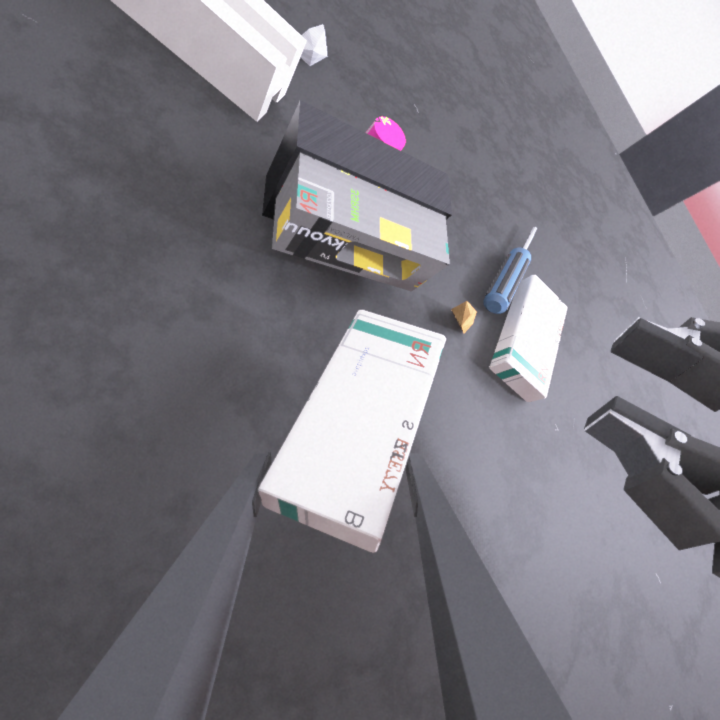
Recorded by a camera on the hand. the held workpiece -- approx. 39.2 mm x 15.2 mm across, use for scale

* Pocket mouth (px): [379, 262]
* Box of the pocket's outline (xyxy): [333, 239, 423, 281]
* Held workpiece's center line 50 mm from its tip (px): [359, 425]
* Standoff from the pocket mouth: 40.7 mm
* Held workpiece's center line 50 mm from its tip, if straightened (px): [403, 450]
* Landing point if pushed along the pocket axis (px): [396, 254]
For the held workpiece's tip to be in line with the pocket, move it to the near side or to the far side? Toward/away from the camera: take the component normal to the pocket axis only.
Far side
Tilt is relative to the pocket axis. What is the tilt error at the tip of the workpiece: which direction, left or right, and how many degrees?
Right, 18.6°
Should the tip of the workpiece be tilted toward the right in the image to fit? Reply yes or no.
no
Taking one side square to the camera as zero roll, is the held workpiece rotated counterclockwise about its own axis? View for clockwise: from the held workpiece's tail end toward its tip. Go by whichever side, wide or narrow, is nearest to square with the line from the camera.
Yes
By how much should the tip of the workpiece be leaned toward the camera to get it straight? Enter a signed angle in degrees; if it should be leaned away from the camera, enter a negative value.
23.3°
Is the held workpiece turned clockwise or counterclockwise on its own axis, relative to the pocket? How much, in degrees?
Counterclockwise, 29.0°
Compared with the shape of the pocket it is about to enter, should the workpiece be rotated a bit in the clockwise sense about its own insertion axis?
Yes
